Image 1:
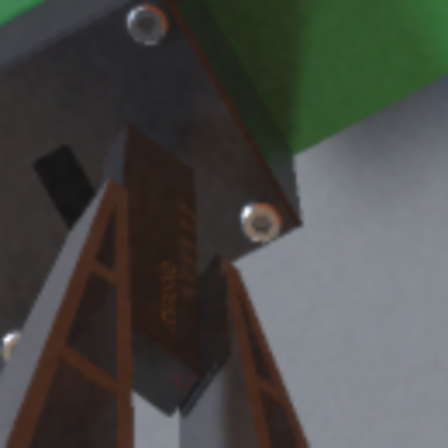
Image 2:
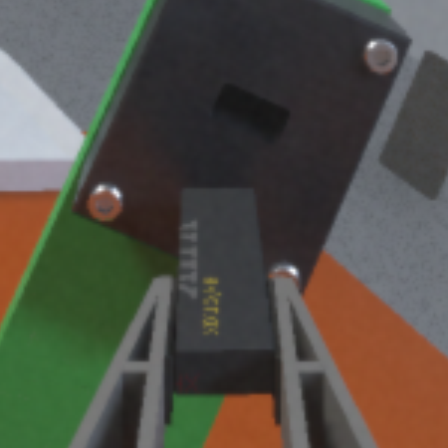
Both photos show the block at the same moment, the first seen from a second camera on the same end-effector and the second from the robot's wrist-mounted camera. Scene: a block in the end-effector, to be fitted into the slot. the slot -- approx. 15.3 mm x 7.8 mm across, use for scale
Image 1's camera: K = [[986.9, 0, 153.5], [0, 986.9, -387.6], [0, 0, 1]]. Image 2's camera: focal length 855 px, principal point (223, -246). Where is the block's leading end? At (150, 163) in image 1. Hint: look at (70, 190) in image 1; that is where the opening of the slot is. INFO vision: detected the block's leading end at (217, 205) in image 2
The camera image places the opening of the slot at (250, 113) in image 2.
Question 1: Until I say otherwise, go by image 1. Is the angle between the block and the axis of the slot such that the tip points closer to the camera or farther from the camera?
Farther
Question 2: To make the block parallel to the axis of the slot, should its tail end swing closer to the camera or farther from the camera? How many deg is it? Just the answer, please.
Farther, 2 deg
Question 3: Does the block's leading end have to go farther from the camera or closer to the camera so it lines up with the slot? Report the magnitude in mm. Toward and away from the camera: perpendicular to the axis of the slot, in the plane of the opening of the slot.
Farther, 11 mm
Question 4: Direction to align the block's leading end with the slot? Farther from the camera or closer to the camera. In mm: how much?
Farther, 11 mm
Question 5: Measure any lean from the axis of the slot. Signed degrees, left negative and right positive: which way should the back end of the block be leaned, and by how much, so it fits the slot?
-2°
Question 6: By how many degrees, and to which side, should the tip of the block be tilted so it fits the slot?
2° to the right
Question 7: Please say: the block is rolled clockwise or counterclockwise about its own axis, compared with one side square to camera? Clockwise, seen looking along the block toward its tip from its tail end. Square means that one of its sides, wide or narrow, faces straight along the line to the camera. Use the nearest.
Clockwise
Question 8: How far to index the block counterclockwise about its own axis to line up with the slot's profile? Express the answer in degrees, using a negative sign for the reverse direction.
-24
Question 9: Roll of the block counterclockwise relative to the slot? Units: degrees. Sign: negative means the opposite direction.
24
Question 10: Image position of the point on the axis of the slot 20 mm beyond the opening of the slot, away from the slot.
(51, 265)
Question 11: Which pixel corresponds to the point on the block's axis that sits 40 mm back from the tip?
(141, 327)
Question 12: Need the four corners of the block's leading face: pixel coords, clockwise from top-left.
(128, 121), (196, 171), (172, 204), (104, 154)
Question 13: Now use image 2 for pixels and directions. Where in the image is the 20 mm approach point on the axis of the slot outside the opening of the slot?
(258, 154)
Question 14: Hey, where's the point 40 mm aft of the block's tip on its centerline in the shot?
(223, 342)
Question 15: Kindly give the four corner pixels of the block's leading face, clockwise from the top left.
(181, 187), (254, 186), (254, 222), (181, 223)
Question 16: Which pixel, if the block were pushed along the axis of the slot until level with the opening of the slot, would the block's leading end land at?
(216, 192)
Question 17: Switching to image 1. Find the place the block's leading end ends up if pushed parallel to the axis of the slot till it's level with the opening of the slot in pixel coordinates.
(152, 144)
